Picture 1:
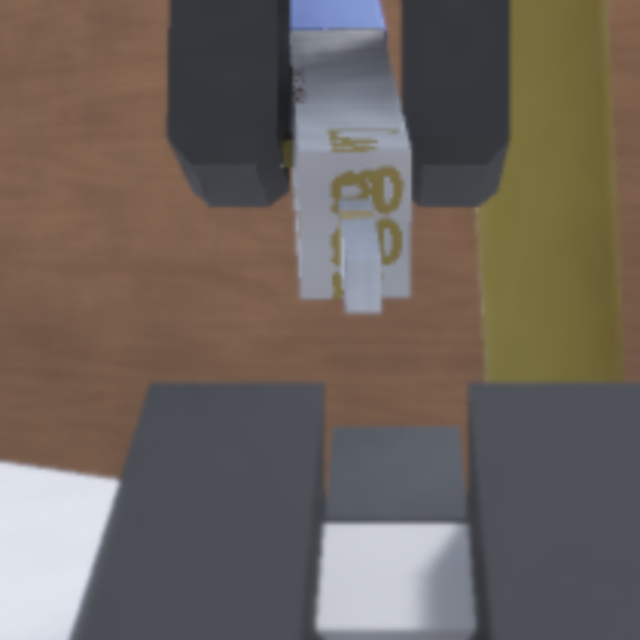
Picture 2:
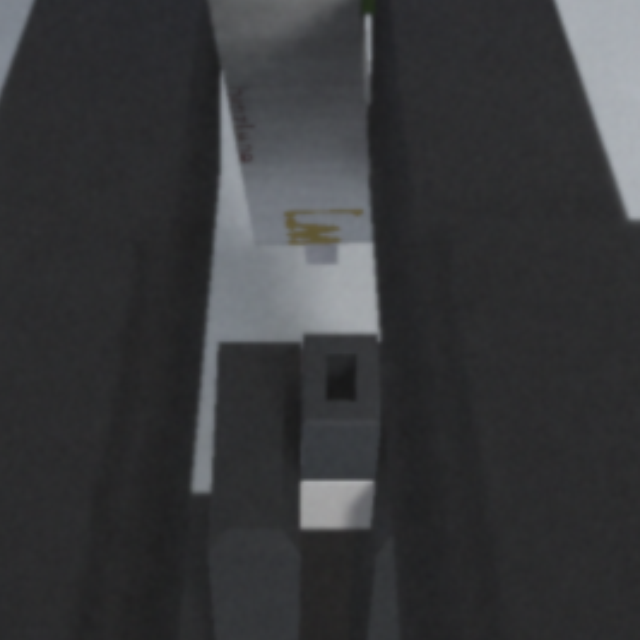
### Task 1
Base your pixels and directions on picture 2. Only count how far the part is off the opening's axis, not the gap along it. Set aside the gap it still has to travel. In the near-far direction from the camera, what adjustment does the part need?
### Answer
Move it farther from the camera.
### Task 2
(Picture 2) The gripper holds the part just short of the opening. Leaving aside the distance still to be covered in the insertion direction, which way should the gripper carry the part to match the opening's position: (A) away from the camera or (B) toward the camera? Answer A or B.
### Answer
A
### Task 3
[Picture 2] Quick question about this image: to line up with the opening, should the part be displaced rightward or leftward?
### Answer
It should be displaced rightward.
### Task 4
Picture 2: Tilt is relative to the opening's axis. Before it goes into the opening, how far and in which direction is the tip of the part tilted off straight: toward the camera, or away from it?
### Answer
5° away from the camera
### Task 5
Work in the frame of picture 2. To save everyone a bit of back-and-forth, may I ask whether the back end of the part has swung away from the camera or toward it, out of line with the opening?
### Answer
Toward
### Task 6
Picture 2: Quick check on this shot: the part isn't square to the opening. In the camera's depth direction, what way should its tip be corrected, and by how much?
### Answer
Toward the camera, 5°
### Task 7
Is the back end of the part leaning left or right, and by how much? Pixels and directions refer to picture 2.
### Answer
Left, 4°
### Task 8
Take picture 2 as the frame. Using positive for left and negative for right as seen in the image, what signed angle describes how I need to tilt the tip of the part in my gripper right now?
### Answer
4°
